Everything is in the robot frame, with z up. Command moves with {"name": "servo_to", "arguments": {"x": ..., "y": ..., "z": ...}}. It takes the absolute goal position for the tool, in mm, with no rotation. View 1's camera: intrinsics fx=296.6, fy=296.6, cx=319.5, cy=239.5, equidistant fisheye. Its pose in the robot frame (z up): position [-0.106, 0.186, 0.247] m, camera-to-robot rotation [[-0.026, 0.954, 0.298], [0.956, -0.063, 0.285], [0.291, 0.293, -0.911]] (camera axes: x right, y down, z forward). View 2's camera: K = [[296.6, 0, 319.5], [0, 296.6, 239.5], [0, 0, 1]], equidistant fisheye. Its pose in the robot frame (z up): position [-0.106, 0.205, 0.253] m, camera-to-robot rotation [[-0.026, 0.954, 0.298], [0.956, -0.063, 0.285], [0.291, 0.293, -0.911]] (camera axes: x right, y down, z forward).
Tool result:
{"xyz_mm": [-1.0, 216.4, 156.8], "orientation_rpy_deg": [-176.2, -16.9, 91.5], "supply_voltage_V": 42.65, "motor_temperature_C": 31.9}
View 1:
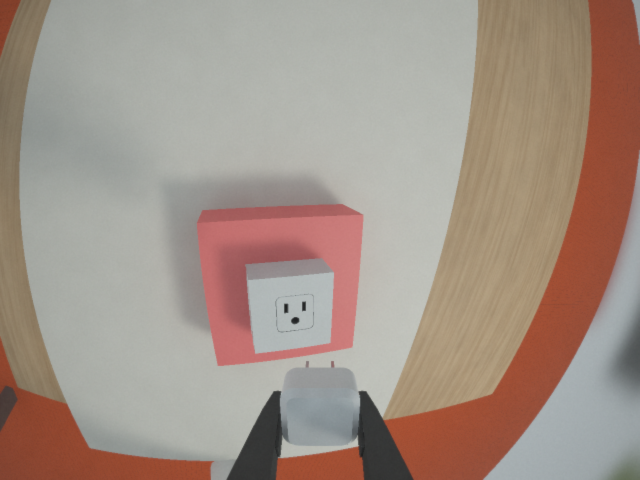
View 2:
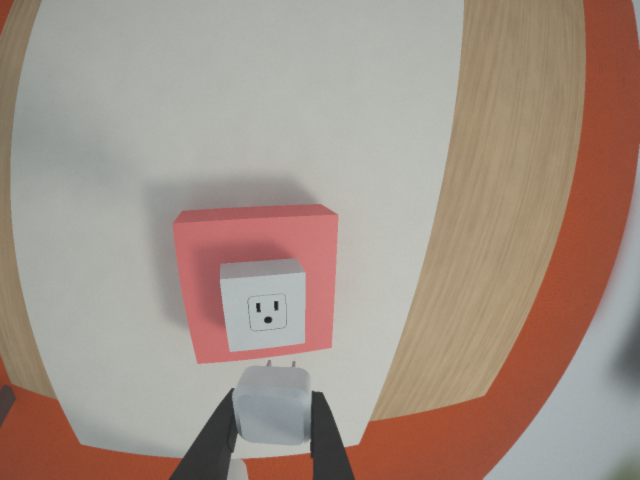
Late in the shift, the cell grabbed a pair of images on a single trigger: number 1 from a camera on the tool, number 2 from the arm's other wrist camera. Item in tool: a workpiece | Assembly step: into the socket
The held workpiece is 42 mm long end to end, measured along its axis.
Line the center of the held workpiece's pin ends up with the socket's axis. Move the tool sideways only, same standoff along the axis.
{"name": "servo_to", "arguments": {"x": -0.6, "y": 217.8, "z": 156.8}}
